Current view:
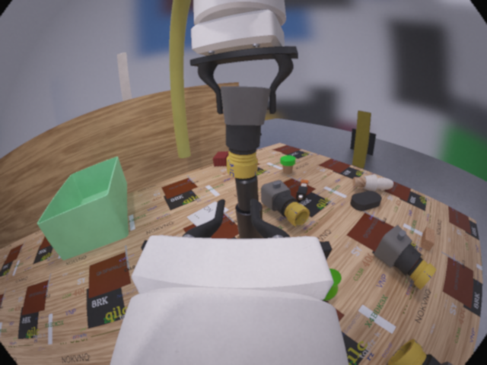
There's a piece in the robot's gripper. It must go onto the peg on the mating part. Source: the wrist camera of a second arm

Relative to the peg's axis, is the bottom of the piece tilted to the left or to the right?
left

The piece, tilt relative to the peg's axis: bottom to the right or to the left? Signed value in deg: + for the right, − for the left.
-6.5

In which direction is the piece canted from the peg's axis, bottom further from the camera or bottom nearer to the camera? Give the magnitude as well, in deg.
further, 3.4°

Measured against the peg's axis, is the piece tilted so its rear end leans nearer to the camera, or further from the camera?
nearer

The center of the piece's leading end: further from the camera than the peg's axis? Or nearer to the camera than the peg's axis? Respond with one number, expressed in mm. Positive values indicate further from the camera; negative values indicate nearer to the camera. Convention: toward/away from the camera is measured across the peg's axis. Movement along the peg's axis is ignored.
+4.1

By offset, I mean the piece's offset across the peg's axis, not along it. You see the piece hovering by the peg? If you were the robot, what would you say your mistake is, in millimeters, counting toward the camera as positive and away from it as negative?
-4.1 mm
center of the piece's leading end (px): (242, 171)
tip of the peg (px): (246, 176)
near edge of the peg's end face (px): (246, 180)
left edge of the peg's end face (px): (236, 177)
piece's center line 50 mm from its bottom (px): (243, 118)
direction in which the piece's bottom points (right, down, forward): [-0.02, 0.86, 0.51]
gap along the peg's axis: 3.9 mm
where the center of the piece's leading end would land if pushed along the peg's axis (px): (242, 174)
